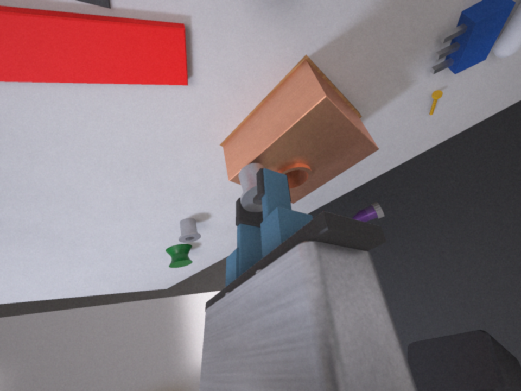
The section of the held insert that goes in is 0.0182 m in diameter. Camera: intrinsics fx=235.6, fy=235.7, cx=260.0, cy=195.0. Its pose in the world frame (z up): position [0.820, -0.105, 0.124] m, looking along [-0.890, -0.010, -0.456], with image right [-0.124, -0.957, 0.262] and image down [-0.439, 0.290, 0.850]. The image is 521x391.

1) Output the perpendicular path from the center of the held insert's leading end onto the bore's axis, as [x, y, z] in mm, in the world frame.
[-23.1, -27.4, 3.0]
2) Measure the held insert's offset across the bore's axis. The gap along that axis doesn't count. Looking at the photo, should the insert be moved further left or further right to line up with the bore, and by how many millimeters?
Further right, 25.7 mm
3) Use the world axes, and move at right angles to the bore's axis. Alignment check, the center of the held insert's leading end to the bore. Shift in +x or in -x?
-x
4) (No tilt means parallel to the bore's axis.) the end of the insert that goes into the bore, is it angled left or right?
left
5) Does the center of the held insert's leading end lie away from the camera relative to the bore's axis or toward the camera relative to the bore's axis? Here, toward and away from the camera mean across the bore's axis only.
Toward
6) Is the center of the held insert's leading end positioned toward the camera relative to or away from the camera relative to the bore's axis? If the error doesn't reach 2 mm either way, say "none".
Toward
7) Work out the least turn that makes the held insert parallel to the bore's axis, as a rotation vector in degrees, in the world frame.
[-5, -8, 1]
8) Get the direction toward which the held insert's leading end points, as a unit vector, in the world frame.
[-0.21, 0.04, -0.98]
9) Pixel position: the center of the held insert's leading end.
(252, 174)
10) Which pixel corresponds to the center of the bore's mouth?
(293, 179)
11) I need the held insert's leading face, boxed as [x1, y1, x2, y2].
[238, 163, 265, 184]
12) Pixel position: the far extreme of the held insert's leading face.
(256, 182)
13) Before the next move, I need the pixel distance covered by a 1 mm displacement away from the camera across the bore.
0.7
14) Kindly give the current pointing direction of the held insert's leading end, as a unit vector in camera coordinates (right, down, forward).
[-0.27, -0.72, 0.63]
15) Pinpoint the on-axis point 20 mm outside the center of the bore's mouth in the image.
(301, 202)
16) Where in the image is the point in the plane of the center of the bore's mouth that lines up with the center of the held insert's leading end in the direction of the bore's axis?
(251, 170)
